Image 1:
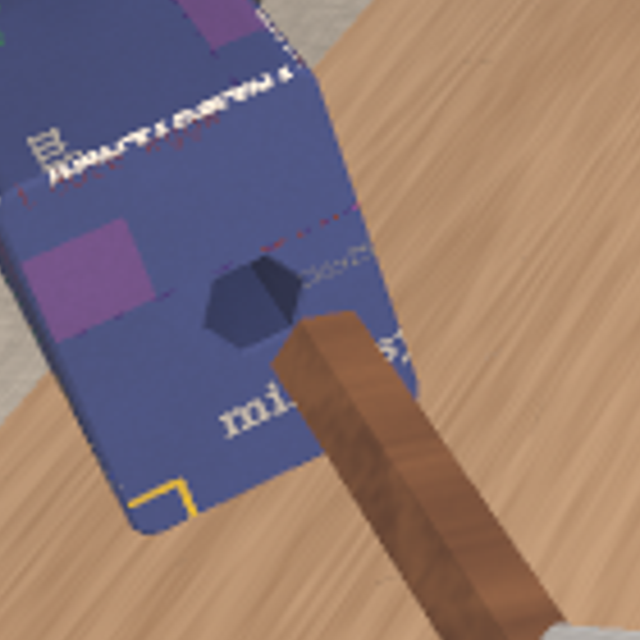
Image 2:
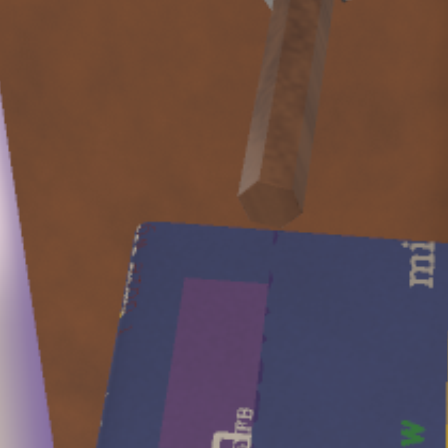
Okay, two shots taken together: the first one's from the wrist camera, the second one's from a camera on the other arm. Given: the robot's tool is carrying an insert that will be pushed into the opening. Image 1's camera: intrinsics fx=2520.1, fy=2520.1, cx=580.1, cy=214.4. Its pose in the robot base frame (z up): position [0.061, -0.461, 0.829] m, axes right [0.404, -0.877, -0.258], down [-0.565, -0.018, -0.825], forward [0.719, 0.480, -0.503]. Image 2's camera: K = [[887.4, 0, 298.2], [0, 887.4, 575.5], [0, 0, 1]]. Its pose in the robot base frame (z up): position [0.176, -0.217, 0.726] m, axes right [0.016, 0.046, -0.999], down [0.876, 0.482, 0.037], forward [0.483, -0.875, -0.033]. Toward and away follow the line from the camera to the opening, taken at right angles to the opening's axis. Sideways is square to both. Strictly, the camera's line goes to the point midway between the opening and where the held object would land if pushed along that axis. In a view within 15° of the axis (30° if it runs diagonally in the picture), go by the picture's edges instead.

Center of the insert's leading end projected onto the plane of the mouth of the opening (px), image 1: [240, 231]
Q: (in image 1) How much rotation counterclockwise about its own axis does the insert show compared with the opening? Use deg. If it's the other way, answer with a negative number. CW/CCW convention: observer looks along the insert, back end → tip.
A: -18.7
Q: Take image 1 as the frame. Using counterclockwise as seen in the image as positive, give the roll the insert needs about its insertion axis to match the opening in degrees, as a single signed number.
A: 18.7
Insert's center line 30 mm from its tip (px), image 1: [476, 589]
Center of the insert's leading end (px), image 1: [323, 353]
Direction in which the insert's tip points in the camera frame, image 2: [-0.12, 0.93, -0.35]
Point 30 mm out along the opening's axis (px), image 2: [333, 147]
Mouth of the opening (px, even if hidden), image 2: [318, 328]
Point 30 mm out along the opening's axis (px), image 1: [383, 501]
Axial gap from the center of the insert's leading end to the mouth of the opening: 20.0 mm
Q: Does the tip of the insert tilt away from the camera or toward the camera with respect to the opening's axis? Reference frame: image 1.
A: Toward
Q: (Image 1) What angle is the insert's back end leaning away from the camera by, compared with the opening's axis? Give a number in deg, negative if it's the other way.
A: 2.2
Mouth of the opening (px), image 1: [255, 306]
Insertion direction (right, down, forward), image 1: [-0.43, -0.48, 0.76]
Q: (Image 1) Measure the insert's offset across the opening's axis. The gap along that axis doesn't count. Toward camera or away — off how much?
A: 7.6 mm toward the camera.
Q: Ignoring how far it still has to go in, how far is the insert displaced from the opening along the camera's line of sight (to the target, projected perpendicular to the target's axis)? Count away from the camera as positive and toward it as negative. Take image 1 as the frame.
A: -7.6 mm
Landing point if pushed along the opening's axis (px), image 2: [255, 328]
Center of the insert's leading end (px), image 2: [270, 206]
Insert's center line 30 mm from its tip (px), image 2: [296, 46]
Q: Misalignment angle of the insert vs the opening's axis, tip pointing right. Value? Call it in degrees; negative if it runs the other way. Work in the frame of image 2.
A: -2.2
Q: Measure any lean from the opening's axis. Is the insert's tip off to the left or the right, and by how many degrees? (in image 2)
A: The left, 2.2°
